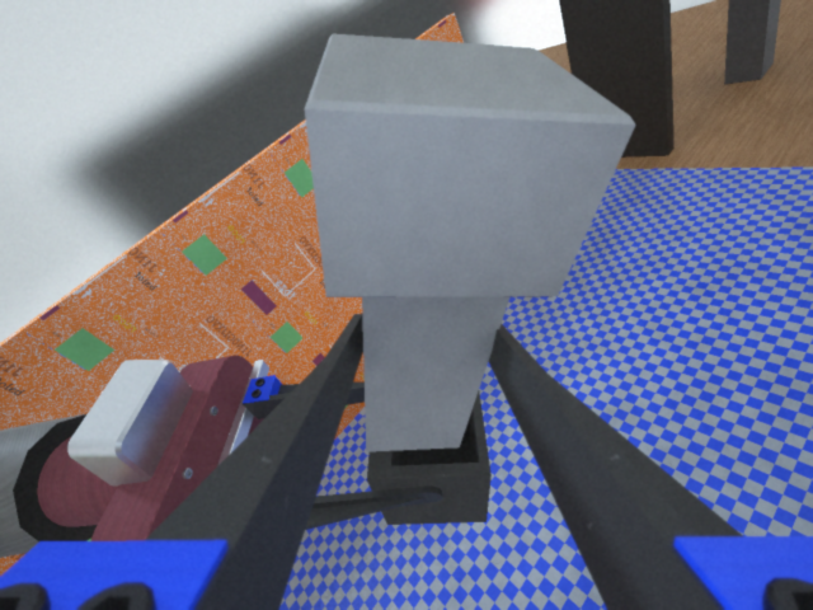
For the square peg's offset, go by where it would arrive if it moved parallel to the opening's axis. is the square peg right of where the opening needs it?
no

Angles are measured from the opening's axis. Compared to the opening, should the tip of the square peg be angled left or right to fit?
Right.

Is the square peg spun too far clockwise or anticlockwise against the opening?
anticlockwise

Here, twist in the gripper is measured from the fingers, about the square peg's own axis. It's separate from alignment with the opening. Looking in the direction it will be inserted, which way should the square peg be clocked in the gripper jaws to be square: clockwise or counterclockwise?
Clockwise

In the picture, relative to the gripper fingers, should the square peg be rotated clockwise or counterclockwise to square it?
It should be rotated clockwise.

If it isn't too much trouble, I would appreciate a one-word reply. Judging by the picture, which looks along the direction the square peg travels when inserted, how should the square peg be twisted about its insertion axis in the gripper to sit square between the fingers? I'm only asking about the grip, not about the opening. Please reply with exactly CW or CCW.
CW
